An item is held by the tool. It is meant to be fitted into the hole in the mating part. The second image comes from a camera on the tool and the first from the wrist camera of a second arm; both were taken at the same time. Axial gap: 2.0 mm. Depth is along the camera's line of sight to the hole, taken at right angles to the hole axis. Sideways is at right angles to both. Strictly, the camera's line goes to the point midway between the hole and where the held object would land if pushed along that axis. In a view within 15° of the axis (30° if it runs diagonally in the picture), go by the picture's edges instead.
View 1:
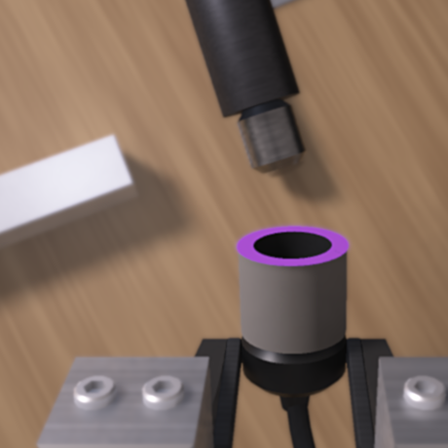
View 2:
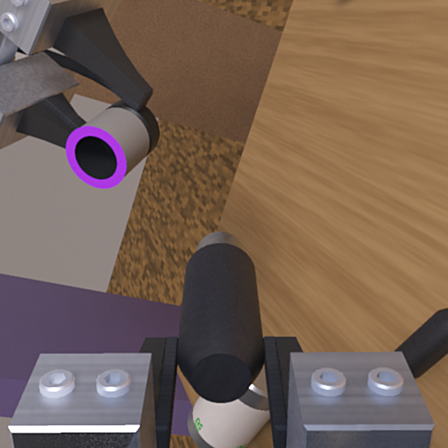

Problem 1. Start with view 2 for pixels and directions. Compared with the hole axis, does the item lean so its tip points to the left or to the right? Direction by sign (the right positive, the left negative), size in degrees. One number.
-10

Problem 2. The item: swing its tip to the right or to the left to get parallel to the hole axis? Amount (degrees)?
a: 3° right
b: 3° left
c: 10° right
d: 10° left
c

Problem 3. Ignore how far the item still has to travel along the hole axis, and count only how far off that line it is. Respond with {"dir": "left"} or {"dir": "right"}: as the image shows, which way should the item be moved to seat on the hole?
{"dir": "left"}

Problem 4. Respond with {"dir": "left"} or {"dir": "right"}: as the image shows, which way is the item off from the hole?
{"dir": "right"}

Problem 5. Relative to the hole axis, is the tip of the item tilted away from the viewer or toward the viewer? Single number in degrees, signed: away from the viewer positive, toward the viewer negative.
+18

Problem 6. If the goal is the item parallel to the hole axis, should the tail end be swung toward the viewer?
No
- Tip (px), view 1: (281, 167)
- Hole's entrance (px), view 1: (292, 244)
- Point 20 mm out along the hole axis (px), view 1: (290, 124)
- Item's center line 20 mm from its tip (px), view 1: (253, 78)
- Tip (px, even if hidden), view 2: (220, 250)
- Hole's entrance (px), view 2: (95, 158)
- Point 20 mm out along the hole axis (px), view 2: (55, 191)
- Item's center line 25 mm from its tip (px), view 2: (220, 297)
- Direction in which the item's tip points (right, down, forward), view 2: [0.00, -0.38, 0.92]
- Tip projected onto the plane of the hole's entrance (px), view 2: (222, 246)
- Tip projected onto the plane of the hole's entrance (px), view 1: (282, 177)

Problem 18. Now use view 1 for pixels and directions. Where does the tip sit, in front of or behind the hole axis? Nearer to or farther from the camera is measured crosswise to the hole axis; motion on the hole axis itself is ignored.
Behind
